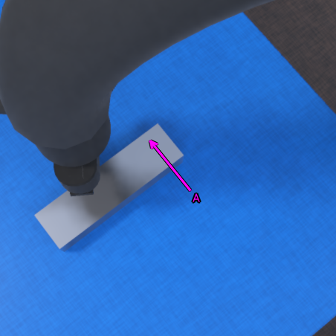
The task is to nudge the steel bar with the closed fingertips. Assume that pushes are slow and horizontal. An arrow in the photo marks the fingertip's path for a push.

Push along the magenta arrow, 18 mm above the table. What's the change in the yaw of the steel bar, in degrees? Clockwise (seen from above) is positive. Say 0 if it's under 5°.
-24

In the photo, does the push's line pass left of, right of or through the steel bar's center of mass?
Right of it

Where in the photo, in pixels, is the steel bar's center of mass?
(110, 188)

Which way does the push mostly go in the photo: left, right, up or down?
up
